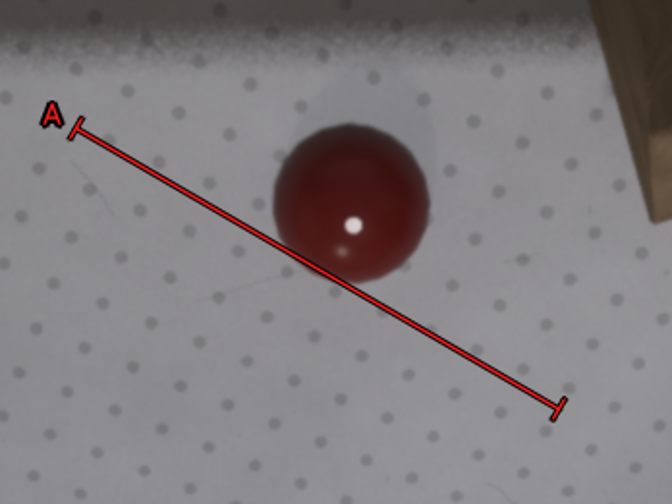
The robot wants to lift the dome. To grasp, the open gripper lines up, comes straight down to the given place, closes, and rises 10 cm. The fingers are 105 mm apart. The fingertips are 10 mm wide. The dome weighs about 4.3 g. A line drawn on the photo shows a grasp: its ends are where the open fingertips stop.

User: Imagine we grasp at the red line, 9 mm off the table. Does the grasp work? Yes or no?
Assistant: No
